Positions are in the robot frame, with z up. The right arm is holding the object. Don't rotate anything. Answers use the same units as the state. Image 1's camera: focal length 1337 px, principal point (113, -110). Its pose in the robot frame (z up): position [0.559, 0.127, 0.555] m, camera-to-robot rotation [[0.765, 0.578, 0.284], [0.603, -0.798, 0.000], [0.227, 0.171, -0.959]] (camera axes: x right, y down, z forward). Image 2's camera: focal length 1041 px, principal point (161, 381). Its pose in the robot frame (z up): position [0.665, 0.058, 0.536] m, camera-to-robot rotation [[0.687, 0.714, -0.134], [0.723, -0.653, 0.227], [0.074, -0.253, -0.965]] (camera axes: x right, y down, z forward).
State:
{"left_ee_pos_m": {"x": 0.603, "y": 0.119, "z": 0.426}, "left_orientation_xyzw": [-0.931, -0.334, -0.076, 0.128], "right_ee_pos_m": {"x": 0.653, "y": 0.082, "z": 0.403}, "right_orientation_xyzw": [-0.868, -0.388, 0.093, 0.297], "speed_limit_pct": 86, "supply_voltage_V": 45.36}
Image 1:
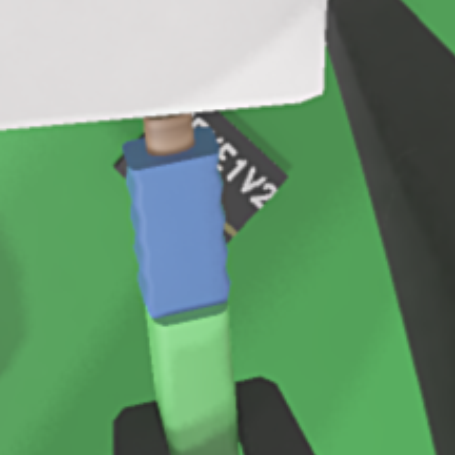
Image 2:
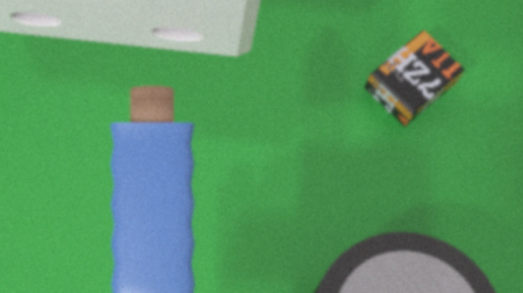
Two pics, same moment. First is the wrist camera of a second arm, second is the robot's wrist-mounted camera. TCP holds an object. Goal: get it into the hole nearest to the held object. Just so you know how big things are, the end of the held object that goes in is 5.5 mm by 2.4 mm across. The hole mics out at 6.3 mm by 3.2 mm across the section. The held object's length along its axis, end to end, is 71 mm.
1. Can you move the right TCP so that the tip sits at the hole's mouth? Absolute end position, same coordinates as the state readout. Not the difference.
{"x": 0.650, "y": 0.089, "z": 0.404}
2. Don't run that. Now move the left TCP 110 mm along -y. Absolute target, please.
{"x": 0.603, "y": 0.009, "z": 0.426}
